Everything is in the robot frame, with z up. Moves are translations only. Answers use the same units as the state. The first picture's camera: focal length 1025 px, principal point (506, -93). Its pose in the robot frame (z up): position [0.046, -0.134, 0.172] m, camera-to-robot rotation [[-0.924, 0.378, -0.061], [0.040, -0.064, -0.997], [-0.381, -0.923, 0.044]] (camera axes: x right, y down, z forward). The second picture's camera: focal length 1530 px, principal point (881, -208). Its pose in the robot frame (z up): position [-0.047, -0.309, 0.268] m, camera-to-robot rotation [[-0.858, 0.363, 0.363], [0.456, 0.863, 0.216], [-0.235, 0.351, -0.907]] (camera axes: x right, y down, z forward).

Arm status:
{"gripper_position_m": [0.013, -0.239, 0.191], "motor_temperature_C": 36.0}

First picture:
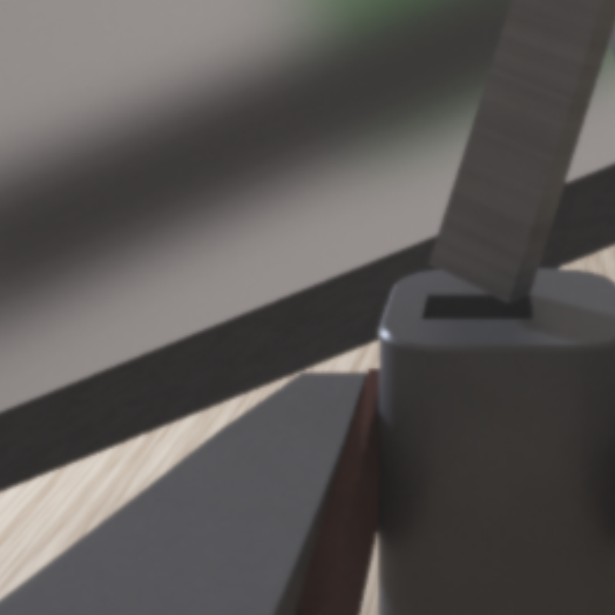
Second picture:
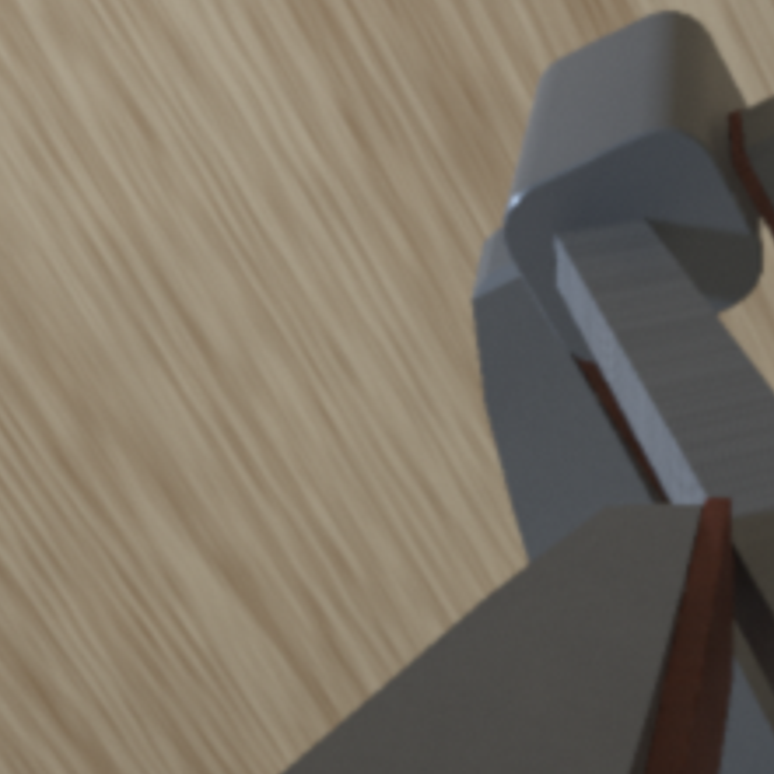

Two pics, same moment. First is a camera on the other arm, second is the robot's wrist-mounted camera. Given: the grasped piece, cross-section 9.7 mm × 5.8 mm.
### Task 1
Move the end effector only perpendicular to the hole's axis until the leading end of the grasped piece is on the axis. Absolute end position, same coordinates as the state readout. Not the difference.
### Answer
[0.013, -0.236, 0.191]

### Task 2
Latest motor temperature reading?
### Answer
36.0 C

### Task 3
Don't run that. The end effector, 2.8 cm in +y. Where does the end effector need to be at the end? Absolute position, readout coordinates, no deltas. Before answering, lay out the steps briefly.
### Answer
Now at [0.013, -0.239, 0.191]
Move by [0.000, 0.028, 0.000]
x: 0.013 + 0.000 = 0.013
y: -0.239 + 0.028 = -0.211
z: 0.191 + 0.000 = 0.191
Answer: [0.013, -0.211, 0.191]
